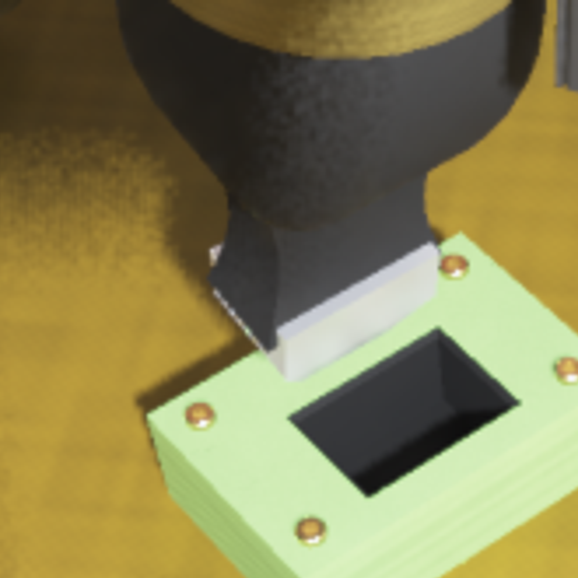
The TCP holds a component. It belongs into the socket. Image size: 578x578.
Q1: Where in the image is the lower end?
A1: (324, 332)
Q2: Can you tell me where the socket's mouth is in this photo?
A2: (404, 410)
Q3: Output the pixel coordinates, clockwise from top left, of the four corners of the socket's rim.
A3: (295, 417), (437, 332), (512, 402), (369, 492)
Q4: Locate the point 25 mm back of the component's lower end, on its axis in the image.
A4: (327, 207)
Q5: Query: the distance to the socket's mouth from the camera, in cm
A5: 27.7 cm
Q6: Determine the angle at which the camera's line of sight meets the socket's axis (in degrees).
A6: 43°
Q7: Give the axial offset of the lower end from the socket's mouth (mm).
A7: 18.1 mm
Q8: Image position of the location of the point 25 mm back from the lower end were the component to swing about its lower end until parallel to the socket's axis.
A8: (299, 181)
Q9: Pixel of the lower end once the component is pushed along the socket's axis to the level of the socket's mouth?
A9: (339, 426)
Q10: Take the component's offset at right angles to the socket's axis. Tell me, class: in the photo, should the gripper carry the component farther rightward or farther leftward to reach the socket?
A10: It should carry it farther rightward.
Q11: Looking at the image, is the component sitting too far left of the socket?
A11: Yes
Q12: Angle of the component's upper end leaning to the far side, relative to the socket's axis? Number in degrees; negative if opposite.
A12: -10
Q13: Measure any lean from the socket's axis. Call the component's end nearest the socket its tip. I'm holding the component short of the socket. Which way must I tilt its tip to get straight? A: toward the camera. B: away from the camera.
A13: A
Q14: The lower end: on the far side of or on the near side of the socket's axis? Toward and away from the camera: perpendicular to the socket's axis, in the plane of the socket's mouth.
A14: Near side
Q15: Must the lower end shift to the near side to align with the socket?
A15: No
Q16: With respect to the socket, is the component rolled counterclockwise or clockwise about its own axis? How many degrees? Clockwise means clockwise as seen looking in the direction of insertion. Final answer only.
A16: 0°
